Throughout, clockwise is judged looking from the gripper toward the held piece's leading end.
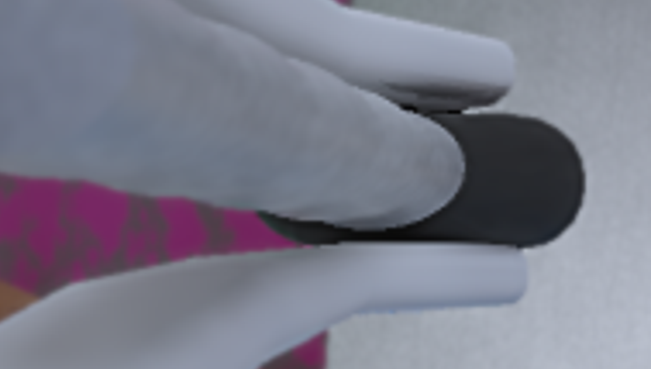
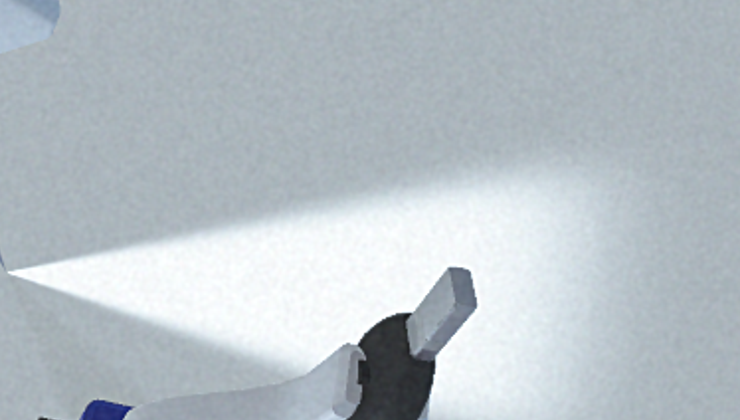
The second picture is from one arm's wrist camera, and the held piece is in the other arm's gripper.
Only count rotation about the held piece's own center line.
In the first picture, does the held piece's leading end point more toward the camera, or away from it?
away
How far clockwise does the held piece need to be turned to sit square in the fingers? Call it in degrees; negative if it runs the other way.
-5
